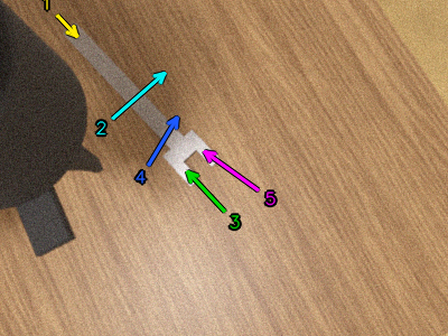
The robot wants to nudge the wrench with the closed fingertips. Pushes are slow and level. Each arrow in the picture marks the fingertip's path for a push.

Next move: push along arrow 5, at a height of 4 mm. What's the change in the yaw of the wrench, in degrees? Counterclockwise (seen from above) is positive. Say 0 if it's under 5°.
0
